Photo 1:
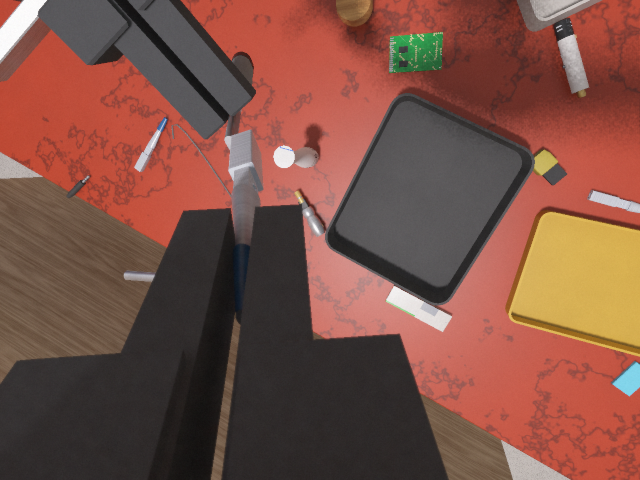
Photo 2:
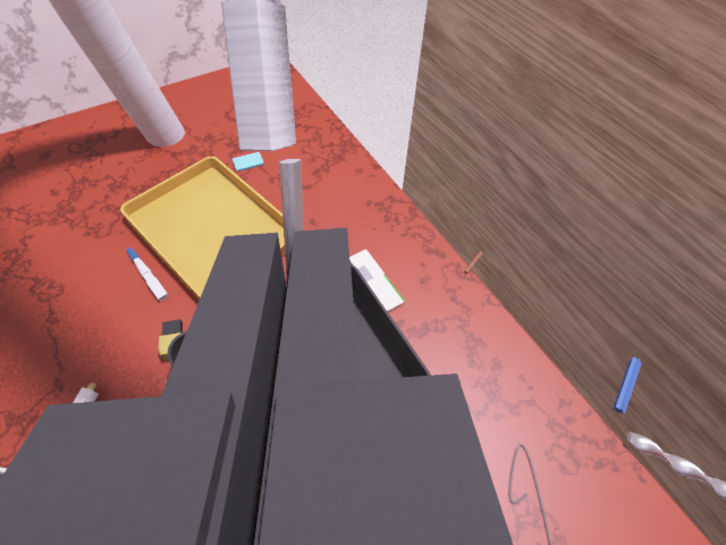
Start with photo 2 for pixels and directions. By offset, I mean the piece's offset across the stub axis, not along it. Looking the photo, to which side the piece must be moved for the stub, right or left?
Right
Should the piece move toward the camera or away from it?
toward
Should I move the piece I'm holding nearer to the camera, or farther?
I should move it nearer.
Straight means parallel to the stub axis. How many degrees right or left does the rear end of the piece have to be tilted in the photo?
2° right.
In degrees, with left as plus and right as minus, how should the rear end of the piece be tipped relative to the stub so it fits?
-2°
